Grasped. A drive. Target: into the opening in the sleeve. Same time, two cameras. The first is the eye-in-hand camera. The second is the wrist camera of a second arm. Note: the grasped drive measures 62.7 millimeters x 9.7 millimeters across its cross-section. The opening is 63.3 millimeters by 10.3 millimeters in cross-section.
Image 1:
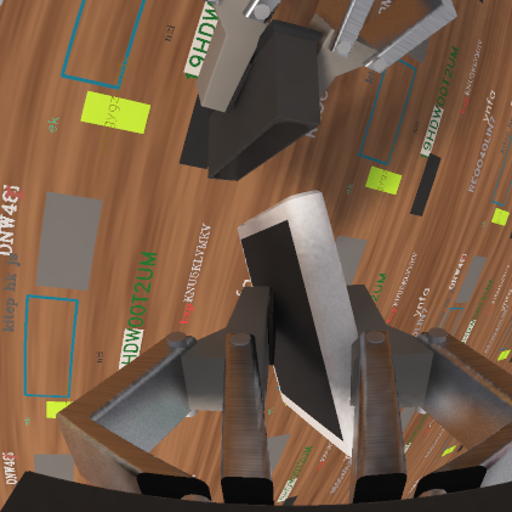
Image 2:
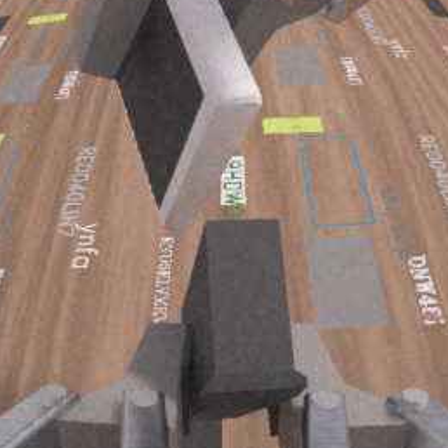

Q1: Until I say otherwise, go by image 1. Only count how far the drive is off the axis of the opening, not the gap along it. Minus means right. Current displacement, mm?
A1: -5.3 mm

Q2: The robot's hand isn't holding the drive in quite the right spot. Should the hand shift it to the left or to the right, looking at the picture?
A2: It should shift it to the left.

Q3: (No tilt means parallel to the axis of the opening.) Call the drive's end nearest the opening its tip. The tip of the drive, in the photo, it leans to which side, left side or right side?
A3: left

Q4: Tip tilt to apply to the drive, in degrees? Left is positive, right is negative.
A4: -14°

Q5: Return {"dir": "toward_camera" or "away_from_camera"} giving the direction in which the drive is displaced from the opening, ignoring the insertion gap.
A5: {"dir": "toward_camera"}

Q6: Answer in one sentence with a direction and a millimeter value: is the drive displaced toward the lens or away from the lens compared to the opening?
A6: It is displaced 6.4 mm toward the lens.

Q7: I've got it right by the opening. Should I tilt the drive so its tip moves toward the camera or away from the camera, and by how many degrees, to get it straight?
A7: Tip away from the camera, 5°

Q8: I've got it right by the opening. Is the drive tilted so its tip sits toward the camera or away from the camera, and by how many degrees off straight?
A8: Tip toward the camera, 5°
